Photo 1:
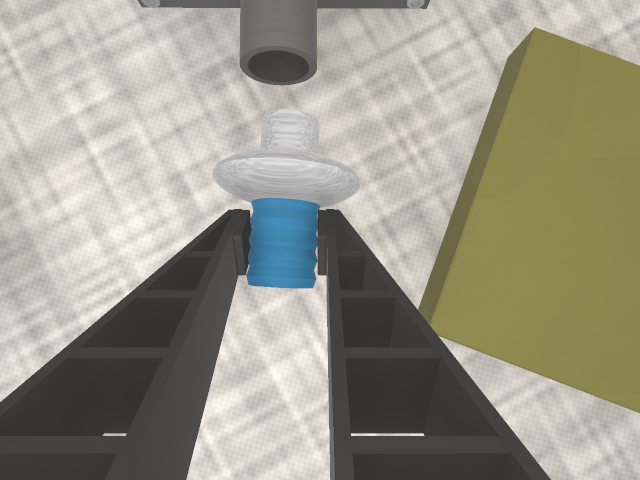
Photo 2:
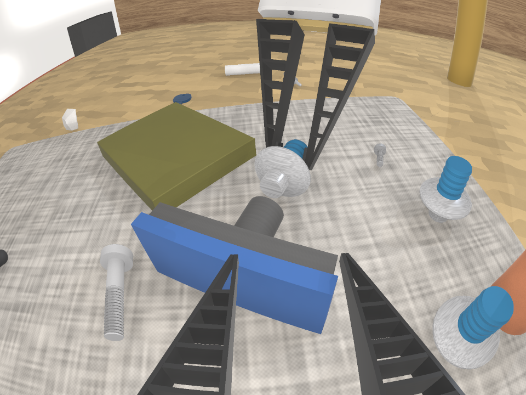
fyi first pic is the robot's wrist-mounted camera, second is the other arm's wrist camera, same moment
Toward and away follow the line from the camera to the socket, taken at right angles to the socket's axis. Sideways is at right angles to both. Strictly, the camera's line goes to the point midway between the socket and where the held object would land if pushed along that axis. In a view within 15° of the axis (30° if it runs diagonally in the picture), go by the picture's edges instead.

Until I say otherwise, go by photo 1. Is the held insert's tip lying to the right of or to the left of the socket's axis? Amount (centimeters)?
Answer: 0.39 cm right
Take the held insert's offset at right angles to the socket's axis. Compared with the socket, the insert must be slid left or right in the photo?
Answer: Left
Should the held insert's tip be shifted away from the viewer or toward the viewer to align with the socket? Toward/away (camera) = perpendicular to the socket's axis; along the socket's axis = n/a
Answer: away
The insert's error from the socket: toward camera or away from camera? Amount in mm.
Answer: Toward camera, 2.3 mm.
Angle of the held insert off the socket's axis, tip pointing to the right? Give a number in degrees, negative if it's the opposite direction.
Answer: 3
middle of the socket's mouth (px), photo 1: (278, 67)
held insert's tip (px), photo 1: (291, 120)
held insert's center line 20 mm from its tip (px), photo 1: (287, 185)
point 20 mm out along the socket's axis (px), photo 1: (278, 130)
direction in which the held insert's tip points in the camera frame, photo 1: [0.05, -1.00, 0.08]
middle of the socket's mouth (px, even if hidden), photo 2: (266, 210)
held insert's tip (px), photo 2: (270, 189)
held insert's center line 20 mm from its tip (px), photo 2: (282, 171)
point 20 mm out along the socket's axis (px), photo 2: (277, 190)
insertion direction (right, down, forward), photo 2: [-0.39, 0.63, -0.67]
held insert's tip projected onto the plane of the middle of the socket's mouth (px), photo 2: (259, 206)
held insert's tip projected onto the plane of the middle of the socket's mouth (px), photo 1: (291, 64)
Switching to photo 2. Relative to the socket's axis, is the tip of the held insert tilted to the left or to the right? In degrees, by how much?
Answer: 3° left
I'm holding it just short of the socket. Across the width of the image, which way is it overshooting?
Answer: To the left.
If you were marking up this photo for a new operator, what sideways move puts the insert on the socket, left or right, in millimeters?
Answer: Right, 4.5 mm
